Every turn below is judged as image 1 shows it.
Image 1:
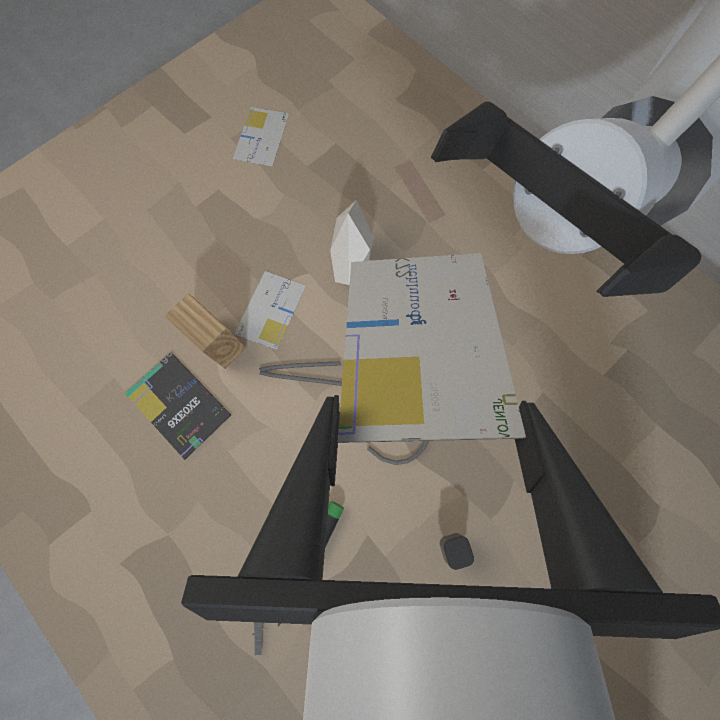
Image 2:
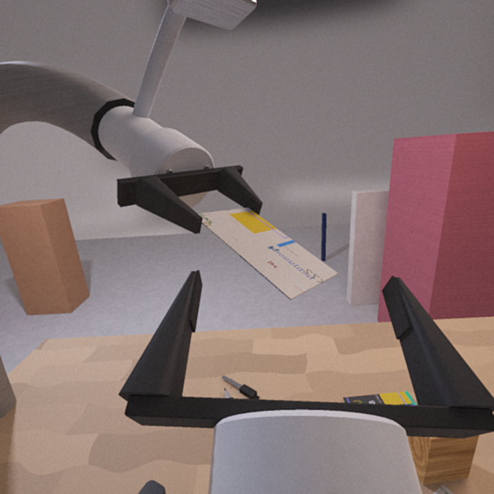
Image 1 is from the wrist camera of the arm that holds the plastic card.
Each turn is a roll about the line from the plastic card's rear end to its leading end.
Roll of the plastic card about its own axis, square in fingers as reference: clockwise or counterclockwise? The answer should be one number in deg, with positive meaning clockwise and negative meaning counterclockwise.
-7
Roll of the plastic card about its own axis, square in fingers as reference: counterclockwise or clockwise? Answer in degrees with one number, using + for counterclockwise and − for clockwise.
7
